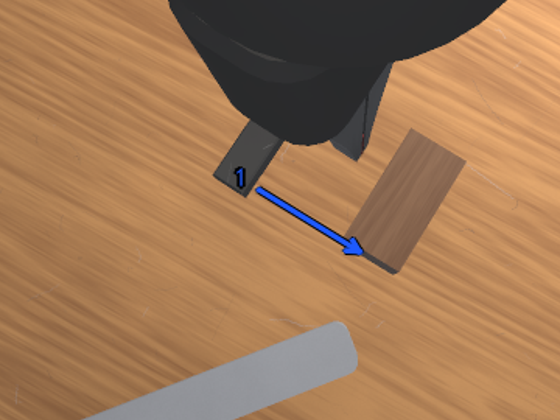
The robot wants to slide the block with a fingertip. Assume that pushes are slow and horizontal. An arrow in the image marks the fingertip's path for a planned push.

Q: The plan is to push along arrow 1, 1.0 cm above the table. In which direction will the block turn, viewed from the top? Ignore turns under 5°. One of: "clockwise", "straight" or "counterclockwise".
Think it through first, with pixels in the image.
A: The push goes from (258, 189) to (359, 251).
In the image, it goes mostly right.
The center of mass is at (401, 206). Projected to the push's height, it's at (399, 210).
The push's line passes below the center of mass.
Pushing right, below the center of mass, turns it counterclockwise.
Answer: counterclockwise
